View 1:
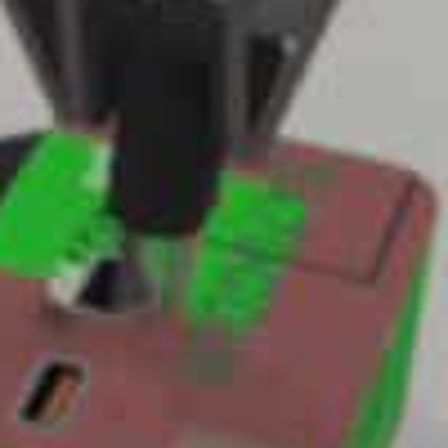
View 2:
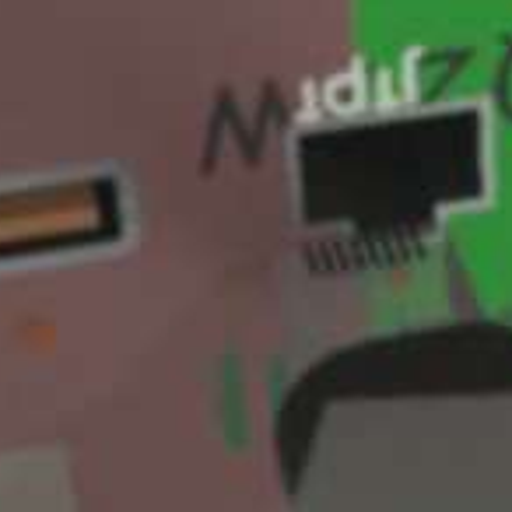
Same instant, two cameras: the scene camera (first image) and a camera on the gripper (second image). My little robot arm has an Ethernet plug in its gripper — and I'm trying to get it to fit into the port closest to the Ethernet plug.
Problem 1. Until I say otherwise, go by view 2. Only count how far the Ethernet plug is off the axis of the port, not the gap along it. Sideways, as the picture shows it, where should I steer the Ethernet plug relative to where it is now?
Further right
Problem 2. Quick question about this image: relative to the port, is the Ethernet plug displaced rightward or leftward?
It's displaced leftward.
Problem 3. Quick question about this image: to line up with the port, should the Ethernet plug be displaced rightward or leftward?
It should be displaced rightward.
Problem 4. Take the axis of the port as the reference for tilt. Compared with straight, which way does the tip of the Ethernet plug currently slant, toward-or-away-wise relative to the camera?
Toward the camera
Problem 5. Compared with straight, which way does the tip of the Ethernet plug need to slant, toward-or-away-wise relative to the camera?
Away from the camera
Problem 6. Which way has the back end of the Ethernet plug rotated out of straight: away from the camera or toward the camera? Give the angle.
Away from the camera, 2°
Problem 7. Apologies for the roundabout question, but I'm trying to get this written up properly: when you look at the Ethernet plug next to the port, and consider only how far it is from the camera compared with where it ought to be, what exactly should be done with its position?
Move it closer to the camera
